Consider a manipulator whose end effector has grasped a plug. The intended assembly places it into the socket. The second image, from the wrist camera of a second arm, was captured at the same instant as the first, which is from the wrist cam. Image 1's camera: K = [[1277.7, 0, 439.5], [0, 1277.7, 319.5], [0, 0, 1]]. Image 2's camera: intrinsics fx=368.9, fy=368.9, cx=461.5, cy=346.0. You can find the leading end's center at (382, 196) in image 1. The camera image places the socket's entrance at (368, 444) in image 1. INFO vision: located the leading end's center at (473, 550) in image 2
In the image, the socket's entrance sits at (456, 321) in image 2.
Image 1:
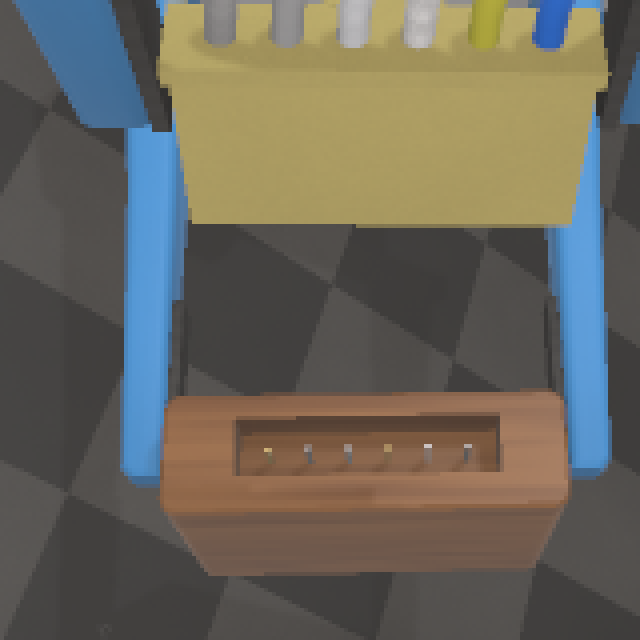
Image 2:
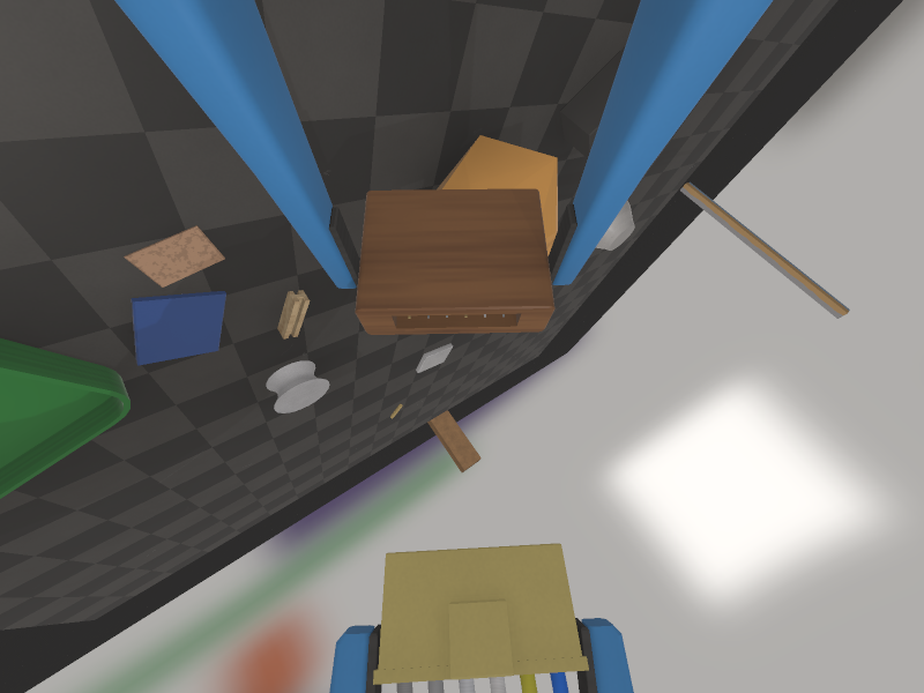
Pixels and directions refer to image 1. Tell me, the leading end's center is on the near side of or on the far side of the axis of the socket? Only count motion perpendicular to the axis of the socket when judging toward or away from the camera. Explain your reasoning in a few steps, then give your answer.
Image 1: leading end at (382, 196), socket at (368, 444)
Image 2: leading end at (473, 550), socket at (456, 321)
Let g be the gap along the axis, d the offset away from image 1's camera, and s the offset to the right in image 1
s ≈ 3.1 mm
In image 1 it looks 25.8 mm out along the axis: 0.29 g + 0.96 d - 0.03 s = 25.8
In image 2 it looks 52.9 mm out along the axis: 0.9 g - 0.44 d - 0.01 s = 52.9
Solving: g = 62.7 mm, d = 8.0 mm
So: Far side
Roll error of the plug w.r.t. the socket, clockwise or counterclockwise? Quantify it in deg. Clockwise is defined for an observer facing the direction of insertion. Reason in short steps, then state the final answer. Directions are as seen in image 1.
Across its leading end, its midline runs from (195, 195) to (566, 197)
Matched to the socket, that would run from (195, 195) to (566, 197)
So it's rolled about 0°
So: 0°
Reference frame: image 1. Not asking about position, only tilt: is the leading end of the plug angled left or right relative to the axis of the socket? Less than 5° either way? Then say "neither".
neither
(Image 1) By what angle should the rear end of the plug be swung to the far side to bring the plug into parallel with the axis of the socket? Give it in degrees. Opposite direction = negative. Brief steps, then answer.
Leading end at (382, 196)
20 mm back along its center line: (385, 50)
If it were straight, that would be at (380, 92)
The difference has a component of 45.8 px to the far side
At about 9.28 px/mm, that's 45.8 / 9.28 = 4.9 mm
Its rear end leans asin(4.9 / 20) = 14° that way, so its leading end points to the near side
So: -14
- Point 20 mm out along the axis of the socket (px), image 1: (365, 401)
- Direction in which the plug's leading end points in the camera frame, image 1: [-0.05, 0.60, 0.80]
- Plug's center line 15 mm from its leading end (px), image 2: (478, 632)
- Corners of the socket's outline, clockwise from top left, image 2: (391, 316), (521, 313), (516, 326), (396, 328)
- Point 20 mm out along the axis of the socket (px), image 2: (457, 382)
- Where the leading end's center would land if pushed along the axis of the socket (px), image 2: (466, 309)
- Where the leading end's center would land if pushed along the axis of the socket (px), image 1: (386, 392)
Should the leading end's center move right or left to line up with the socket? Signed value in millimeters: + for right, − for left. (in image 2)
-3.0
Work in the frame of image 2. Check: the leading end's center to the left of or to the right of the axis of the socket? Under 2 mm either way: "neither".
Right
